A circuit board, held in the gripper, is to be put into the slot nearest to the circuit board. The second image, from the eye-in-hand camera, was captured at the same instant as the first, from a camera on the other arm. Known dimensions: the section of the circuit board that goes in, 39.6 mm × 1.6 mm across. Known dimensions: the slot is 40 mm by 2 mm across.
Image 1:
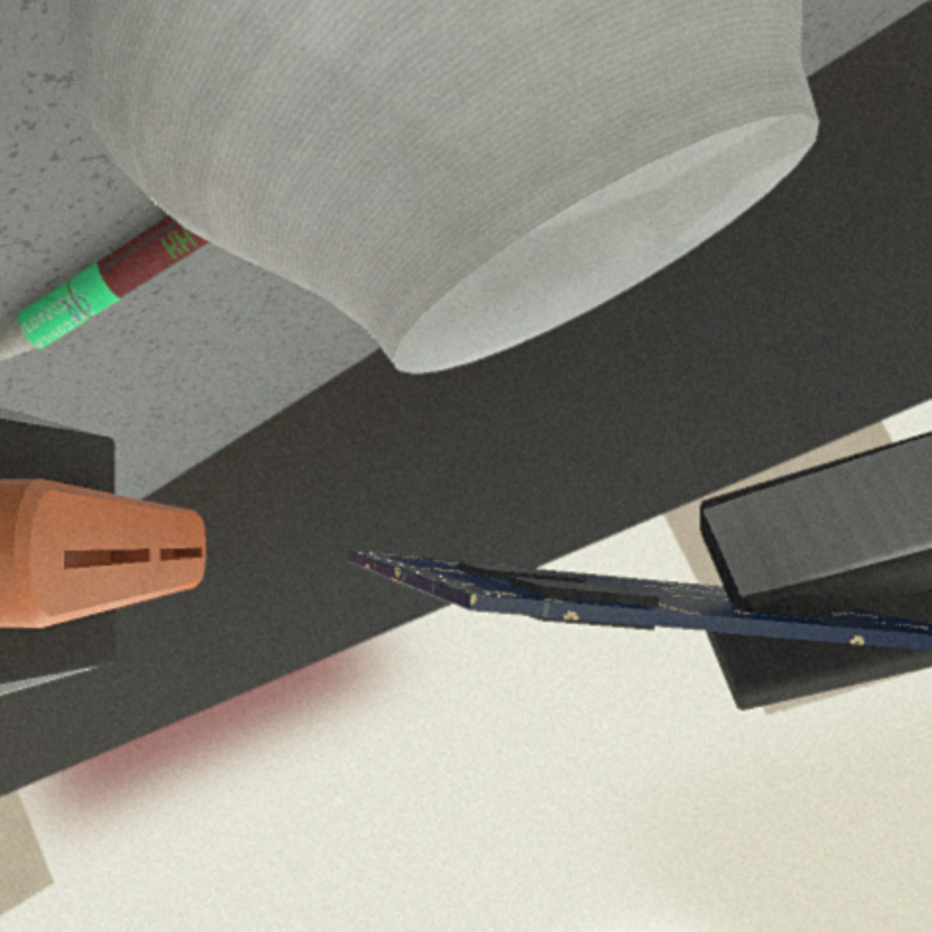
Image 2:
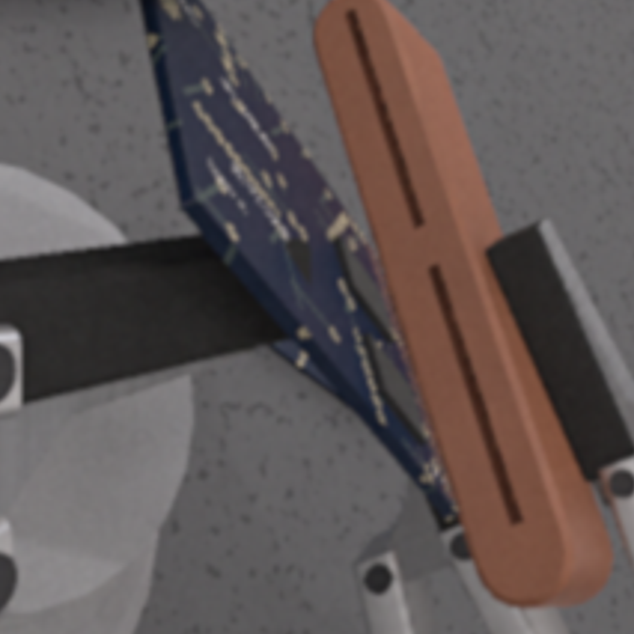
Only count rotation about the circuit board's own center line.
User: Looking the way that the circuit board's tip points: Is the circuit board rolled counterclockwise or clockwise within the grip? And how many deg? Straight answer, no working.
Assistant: Counterclockwise, 32°
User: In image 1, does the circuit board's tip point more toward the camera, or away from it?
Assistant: Toward
